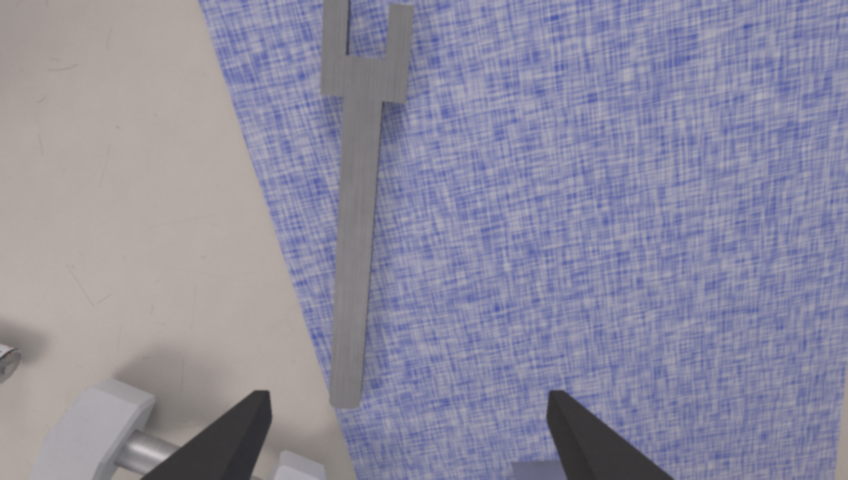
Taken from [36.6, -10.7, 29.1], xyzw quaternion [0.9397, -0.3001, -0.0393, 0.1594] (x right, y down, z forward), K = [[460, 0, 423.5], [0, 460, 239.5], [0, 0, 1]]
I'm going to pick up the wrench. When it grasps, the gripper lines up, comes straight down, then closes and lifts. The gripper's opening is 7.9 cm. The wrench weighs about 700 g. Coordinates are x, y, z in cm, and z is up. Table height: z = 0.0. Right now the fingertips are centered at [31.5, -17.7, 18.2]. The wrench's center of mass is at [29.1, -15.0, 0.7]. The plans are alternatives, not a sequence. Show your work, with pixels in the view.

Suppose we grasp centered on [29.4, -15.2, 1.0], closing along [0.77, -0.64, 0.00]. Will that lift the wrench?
Open fingertips: [298, 209] and [424, 218]
Their height above the table: 1.0 cm
Way in: clear.
The fingers overlap it by 0.4 cm from their tips.
Width at the pads: 2.2 cm
Once gripped, the pads press on it head-on.
Weight: about 700 g
Center of mass: [357, 212], 0.0 cm horizontally from the middle of where it's gripped
The pads can hold that.
Answer: Yes.

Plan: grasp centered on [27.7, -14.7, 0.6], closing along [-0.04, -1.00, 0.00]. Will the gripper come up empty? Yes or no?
Open fingertips: [297, 170] and [371, 268]
Their height above the table: 0.6 cm
Way in: a finger hits the wrench at [369, 273].
Answer: Yes

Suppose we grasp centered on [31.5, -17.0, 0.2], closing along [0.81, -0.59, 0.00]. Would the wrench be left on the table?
Open fingertips: [344, 213] and [466, 215]
Their height above the table: 0.2 cm
Way in: a finger hits the wrench at [341, 211].
Answer: Yes

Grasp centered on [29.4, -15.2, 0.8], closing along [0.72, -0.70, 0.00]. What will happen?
Open fingertips: [300, 204] and [423, 222]
Their height above the table: 0.8 cm
Way in: clear.
The fingers overlap it by 0.5 cm from their tips.
Width at the pads: 2.2 cm
Once gripped, the pads press on it head-on.
Weight: about 700 g
Center of mass: [357, 212], 0.0 cm horizontally from the middle of where it's gripped
The pads can hold that.
Answer: It's held firmly, and lifts cleanly.

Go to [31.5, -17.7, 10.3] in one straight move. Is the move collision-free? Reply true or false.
Path of the gripper's tip: [410, 404] to [411, 288]
Height above the table: 18.2 cm to 10.3 cm
Nothing is in the way.
Answer: true

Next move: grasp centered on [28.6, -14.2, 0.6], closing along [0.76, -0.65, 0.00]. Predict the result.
Open fingertips: [280, 202] and [405, 212]
Their height above the table: 0.6 cm
Way in: clear.
The fingers overlap it by 0.7 cm from their tips.
Width at the pads: 2.2 cm
Once gripped, the pads press on it head-on.
Weight: about 700 g
Center of mass: [357, 212], 0.2 cm horizontally from the middle of where it's gripped
The pads can hold that.
Answer: It's held firmly, and lifts cleanly.

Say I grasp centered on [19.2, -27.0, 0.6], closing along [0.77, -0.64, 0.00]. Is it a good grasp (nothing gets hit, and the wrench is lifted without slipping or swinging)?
Open fingertips: [297, 411] and [403, 416]
Their height above the table: 0.6 cm
Way in: clear.
Between the pads: nothing. They close 0.4 cm to the side of it.
Answer: No
